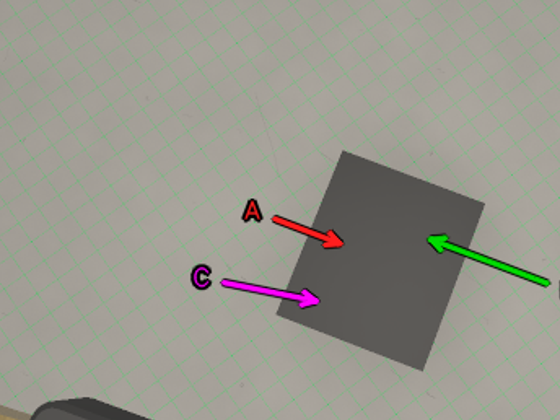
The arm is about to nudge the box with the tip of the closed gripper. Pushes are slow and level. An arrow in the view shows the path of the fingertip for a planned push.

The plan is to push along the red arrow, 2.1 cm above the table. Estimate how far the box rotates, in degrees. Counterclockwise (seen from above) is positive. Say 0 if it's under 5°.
0

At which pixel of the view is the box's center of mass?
(382, 261)

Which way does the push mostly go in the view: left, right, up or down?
right

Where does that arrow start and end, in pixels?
From (274, 218) to (339, 243)
